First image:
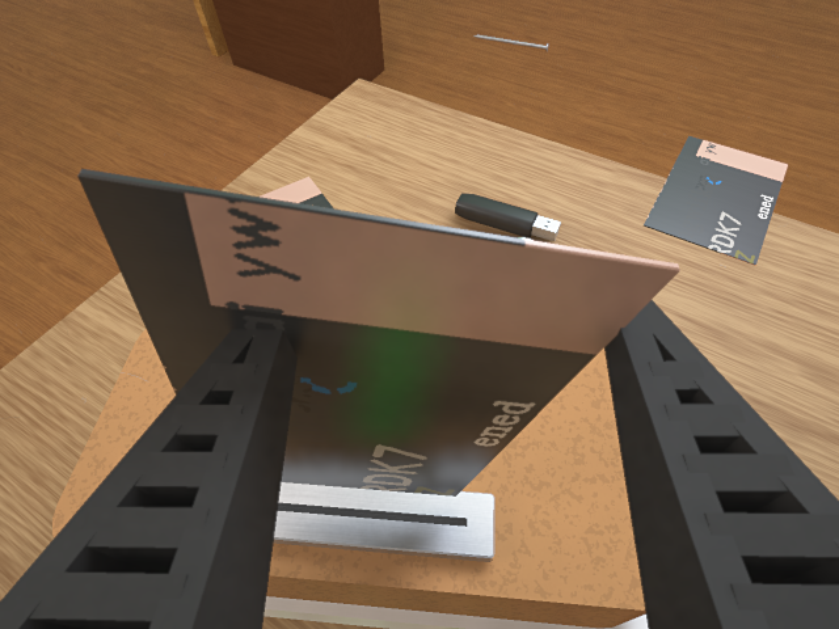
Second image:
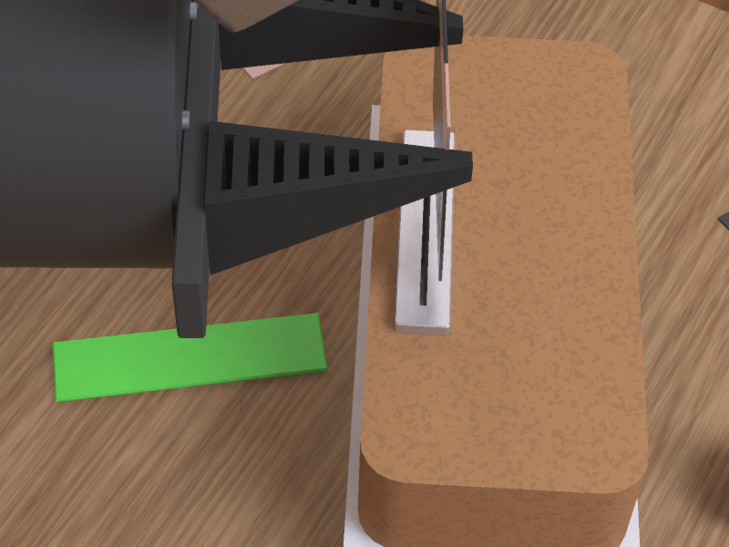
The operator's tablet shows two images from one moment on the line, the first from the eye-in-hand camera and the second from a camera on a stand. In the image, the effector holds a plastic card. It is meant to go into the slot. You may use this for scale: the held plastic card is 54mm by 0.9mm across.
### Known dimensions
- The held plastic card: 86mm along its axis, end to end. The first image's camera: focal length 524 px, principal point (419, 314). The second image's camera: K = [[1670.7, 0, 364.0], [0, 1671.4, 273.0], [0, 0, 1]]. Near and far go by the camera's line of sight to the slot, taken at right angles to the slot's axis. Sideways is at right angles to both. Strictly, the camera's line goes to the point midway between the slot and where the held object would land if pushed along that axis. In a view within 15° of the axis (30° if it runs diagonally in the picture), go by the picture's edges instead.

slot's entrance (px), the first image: (352, 512)
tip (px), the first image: (338, 485)
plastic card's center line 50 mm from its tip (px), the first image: (362, 391)
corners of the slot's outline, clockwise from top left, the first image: (244, 499), (465, 517), (465, 526), (242, 507)
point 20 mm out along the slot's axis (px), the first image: (340, 485)
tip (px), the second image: (437, 189)
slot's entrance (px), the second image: (426, 223)
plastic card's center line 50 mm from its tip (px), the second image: (441, 98)
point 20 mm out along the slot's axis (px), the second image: (429, 177)
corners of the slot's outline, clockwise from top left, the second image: (425, 148), (432, 148), (426, 304), (419, 304)
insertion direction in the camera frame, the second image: [-0.02, 0.59, 0.81]
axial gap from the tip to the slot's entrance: 12.9 mm
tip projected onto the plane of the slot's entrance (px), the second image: (434, 218)
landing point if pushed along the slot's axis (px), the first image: (346, 502)

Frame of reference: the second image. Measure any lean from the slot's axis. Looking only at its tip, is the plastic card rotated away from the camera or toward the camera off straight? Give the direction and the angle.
Away from the camera, 13°

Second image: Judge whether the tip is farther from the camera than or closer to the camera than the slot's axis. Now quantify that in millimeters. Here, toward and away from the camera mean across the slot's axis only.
farther, 2.0 mm

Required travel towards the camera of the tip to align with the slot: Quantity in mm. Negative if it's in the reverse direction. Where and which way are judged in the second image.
+2.0

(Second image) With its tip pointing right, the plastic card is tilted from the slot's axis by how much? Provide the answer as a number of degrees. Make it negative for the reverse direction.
+1

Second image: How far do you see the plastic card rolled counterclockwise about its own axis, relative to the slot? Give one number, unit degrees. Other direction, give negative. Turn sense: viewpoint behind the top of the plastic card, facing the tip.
+4

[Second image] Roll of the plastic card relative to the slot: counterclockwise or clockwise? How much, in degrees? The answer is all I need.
counterclockwise, 4 deg
